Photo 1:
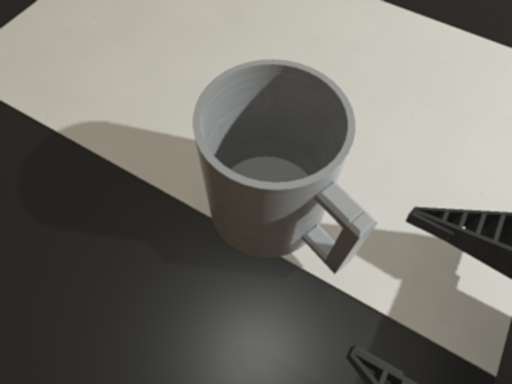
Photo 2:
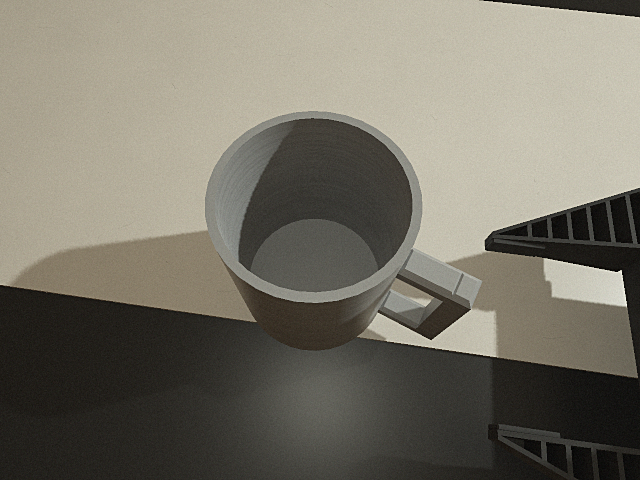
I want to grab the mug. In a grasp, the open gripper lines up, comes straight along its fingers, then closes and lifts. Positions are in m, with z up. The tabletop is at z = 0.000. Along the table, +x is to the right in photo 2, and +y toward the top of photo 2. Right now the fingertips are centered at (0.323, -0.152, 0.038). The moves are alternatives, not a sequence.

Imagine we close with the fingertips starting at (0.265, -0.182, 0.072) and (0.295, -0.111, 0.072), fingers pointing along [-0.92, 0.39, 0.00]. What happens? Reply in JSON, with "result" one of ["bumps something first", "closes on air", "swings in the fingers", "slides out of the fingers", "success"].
{"result": "success"}

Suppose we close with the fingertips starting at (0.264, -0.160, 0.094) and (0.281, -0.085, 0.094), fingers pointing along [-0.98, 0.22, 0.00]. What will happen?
It slips out as the fingers close.

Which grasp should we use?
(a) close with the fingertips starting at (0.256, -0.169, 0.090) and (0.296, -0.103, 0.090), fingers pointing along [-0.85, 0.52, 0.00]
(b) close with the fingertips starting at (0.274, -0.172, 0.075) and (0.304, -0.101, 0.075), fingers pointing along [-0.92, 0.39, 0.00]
(b)

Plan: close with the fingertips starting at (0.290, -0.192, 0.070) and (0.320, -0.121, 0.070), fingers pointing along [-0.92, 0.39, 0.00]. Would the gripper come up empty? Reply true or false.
true

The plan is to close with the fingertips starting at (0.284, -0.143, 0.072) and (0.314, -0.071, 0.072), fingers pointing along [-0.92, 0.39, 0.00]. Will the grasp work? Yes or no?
No

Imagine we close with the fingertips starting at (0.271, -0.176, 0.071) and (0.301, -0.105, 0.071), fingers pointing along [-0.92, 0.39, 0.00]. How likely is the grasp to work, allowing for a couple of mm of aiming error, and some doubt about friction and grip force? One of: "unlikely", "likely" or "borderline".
likely

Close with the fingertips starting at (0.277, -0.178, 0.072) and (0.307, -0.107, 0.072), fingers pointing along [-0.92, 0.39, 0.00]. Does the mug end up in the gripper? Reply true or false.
true

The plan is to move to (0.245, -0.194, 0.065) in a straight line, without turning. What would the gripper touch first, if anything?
The mug
